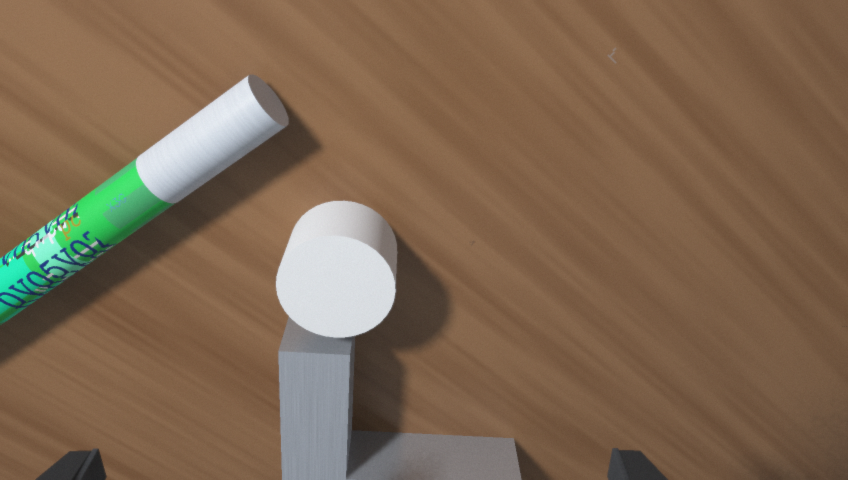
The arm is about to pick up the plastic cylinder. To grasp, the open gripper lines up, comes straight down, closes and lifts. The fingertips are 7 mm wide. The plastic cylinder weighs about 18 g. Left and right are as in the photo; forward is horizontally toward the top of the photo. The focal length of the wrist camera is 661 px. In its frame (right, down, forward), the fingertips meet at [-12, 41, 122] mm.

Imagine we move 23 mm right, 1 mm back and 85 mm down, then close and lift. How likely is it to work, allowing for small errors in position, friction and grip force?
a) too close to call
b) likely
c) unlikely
c
